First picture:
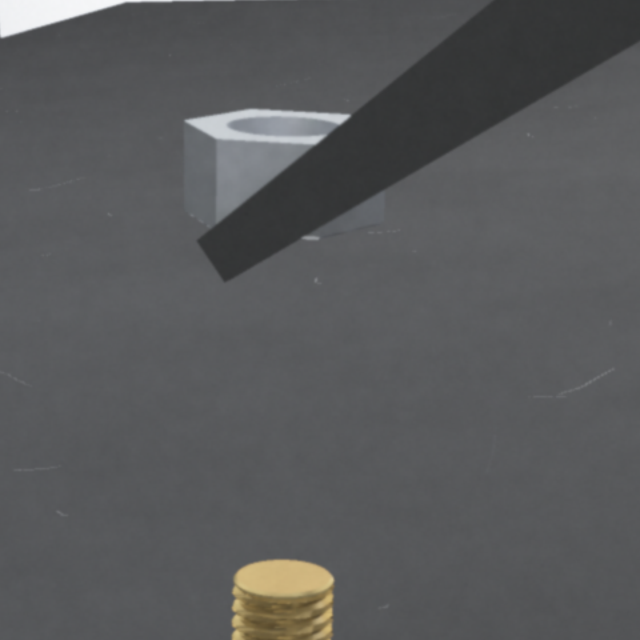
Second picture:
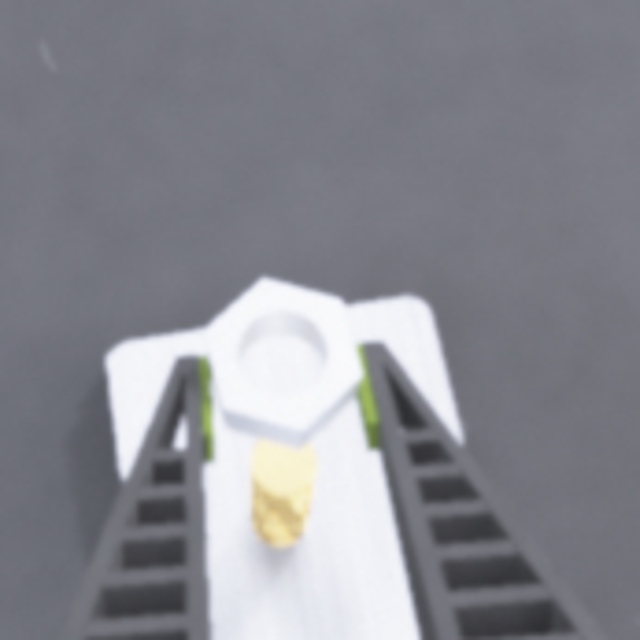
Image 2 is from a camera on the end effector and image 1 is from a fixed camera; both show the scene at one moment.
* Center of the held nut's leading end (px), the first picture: (283, 218)
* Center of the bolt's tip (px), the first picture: (283, 576)
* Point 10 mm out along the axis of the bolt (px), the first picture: (285, 477)
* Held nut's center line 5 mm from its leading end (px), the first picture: (284, 164)
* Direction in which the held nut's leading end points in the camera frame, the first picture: [-0.04, 0.95, 0.32]
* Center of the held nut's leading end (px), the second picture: (281, 377)
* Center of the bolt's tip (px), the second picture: (283, 460)
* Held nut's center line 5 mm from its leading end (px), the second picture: (282, 363)
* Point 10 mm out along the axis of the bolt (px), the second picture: (285, 440)
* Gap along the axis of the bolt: 0.035 m
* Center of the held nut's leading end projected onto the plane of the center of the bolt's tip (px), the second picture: (276, 459)
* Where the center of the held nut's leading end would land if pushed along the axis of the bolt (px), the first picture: (277, 579)
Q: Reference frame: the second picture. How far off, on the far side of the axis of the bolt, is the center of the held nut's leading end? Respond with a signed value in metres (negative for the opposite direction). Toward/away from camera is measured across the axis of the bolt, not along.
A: 0.000
